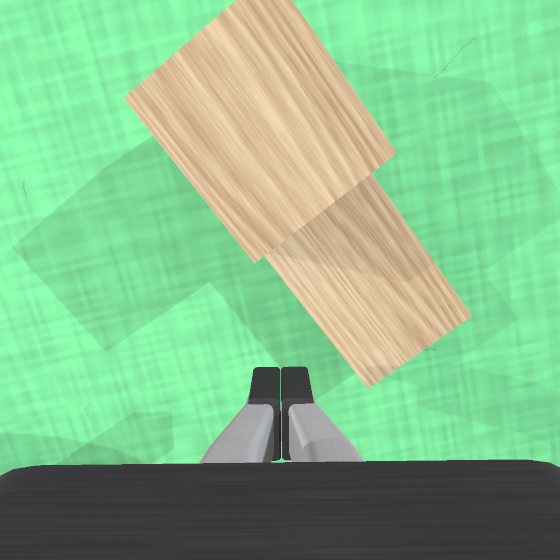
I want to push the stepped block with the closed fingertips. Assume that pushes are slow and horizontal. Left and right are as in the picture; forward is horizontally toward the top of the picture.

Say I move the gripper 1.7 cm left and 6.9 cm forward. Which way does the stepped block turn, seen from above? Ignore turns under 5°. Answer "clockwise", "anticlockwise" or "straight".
clockwise

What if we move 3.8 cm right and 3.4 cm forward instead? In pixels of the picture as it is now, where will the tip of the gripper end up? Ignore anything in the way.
(402, 290)
